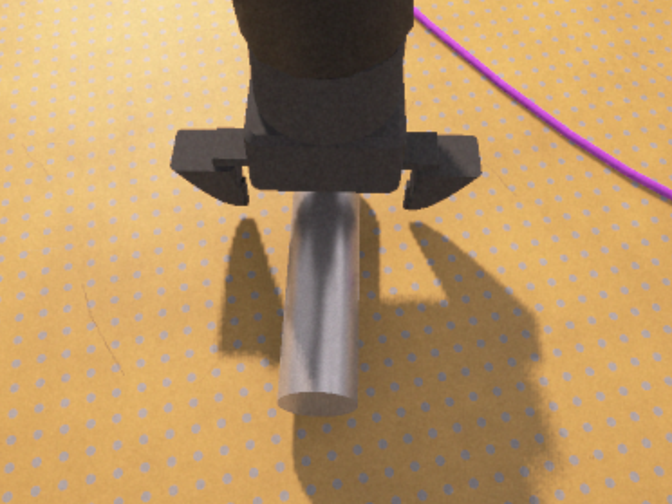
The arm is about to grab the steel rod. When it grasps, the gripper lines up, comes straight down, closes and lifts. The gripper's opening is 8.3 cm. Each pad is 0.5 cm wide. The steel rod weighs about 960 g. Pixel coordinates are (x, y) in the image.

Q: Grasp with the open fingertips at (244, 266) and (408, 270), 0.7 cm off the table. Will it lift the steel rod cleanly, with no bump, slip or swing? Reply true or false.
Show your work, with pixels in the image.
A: Way in: clear.
The fingers overlap it by 2.8 cm from their tips.
Width at the pads: 3.5 cm
Once gripped, the pads press on it head-on.
Weight: about 960 g
Center of mass: (323, 270), 0.6 cm horizontally from the middle of where it's gripped
The pads can hold that.
Answer: true
